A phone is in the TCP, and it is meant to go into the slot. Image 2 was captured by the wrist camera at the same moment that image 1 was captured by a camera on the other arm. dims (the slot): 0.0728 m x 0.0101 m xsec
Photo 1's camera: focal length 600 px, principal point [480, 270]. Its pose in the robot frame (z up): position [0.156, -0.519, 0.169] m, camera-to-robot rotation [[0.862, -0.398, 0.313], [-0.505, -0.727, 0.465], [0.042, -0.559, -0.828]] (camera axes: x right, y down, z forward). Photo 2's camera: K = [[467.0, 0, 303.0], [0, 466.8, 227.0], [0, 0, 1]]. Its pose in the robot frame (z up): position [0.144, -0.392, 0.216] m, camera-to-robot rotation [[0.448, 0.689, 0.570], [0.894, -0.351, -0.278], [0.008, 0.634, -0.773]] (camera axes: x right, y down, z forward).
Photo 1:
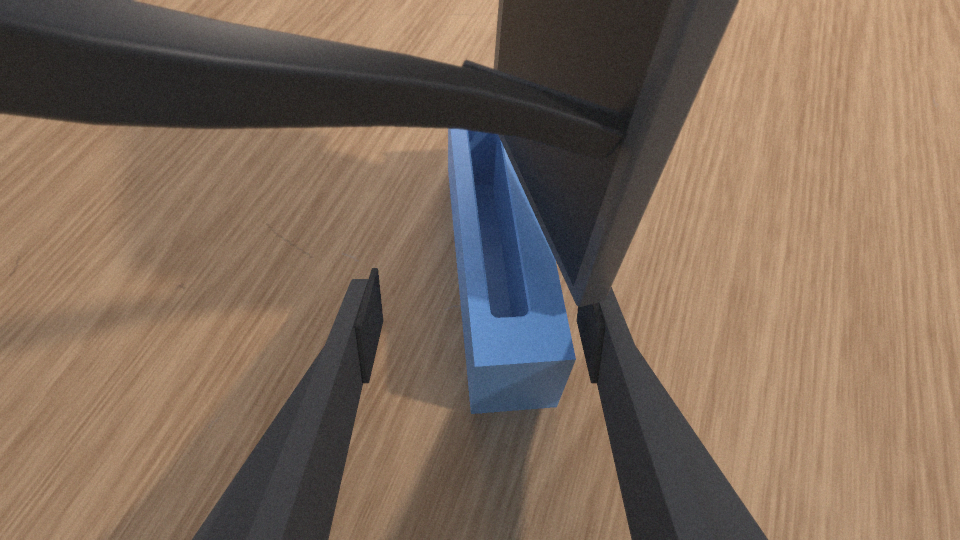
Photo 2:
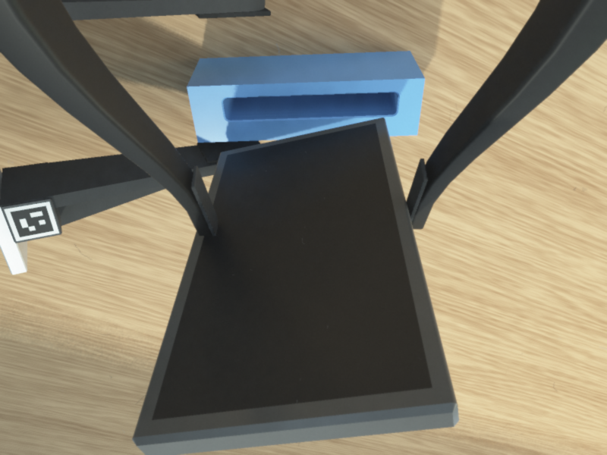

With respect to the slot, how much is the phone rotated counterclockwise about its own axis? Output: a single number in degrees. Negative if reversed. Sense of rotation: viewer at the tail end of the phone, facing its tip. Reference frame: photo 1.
12.2

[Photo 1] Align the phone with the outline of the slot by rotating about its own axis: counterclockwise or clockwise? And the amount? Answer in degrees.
Clockwise, 12.2°

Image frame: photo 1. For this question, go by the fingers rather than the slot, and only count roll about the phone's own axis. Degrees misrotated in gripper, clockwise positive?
-12.2°

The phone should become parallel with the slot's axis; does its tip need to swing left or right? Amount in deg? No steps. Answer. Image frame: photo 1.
Right, 0.4°

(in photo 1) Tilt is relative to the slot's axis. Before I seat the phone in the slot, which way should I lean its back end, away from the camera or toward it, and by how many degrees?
Away from the camera, by 1.6 degrees.

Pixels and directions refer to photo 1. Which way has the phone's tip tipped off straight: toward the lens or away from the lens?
Away from the lens, by 1.6°.

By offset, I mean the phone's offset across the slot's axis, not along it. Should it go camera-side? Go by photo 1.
No.
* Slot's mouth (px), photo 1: [495, 208]
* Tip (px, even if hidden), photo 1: [541, 200]
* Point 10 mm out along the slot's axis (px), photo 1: [497, 185]
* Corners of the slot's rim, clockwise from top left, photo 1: [467, 123], [497, 122], [529, 314], [491, 317]
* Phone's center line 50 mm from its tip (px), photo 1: [572, 51]
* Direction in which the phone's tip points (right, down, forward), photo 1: [-0.04, 0.54, 0.84]
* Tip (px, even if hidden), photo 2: [302, 142]
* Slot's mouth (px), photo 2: [310, 107]
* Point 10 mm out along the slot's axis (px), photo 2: [311, 117]
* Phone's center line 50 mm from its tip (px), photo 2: [298, 214]
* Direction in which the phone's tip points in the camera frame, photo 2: [0.02, -0.63, 0.77]
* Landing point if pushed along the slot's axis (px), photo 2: [302, 134]
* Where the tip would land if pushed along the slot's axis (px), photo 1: [538, 217]

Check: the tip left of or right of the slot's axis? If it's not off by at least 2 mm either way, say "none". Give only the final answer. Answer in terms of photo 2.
Left
